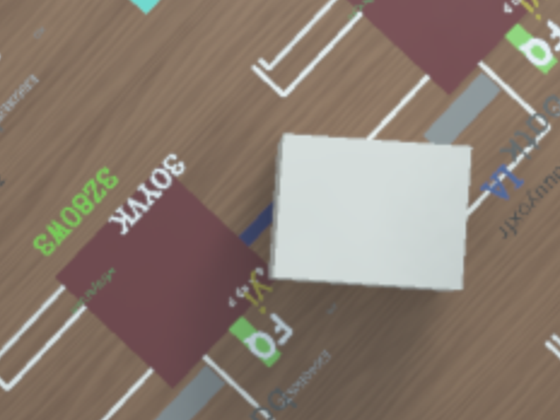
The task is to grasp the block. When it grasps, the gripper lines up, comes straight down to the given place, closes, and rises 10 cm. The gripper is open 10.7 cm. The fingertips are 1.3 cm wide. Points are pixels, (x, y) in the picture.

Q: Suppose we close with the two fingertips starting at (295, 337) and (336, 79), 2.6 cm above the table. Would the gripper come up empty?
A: No.
